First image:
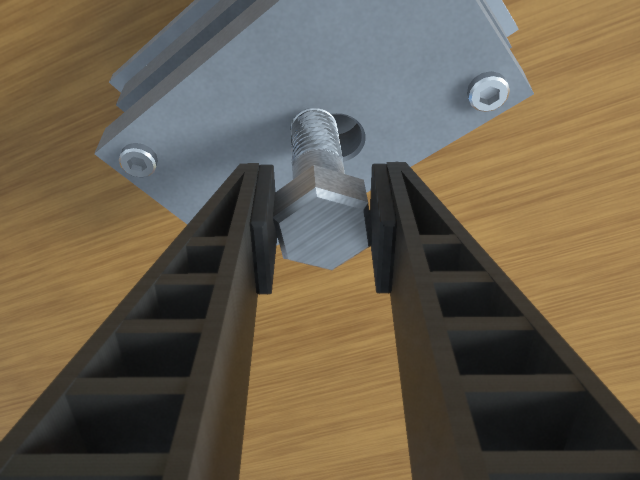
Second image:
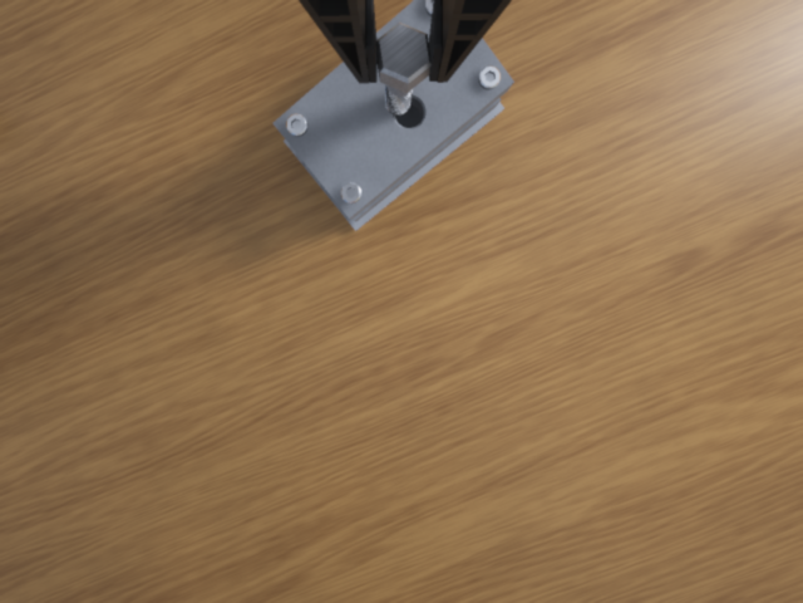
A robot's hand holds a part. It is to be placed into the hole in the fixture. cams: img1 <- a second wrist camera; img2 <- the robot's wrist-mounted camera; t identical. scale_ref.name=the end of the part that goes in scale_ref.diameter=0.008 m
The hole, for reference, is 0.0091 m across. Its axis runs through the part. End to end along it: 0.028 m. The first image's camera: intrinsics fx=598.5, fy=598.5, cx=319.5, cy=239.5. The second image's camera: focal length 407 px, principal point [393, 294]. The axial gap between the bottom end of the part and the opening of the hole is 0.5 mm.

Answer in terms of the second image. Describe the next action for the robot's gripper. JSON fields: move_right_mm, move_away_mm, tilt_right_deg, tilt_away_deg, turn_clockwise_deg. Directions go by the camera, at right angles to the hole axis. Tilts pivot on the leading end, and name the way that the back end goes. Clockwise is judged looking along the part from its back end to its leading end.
{"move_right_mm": 3.8, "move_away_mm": -2.4, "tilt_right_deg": -3, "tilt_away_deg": -5, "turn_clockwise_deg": 0}
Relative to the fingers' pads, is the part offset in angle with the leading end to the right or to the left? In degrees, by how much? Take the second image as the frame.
left, 3°
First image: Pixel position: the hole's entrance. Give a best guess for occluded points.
[335, 138]
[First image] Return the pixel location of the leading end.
[313, 127]
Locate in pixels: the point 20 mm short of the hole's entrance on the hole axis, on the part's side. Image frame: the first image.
[338, 218]
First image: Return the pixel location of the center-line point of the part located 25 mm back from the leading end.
[323, 219]
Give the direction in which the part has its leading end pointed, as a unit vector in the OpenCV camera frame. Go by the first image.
[-0.06, -0.64, 0.77]
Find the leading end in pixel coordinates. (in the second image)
[397, 102]
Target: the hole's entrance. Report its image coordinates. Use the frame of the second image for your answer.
[409, 112]
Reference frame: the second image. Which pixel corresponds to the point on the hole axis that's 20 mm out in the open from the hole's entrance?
[411, 87]
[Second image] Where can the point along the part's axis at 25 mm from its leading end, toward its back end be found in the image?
[403, 58]
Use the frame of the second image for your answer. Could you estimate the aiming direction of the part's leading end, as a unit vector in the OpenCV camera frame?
[-0.05, -0.04, 1.00]
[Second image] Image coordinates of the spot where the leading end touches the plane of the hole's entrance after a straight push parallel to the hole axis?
[397, 103]
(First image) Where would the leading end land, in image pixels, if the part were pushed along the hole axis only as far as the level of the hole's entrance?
[313, 126]
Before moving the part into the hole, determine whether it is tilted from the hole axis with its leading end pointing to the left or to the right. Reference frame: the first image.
left
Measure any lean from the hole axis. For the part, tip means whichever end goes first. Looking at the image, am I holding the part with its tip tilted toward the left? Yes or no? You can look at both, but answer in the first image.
Yes
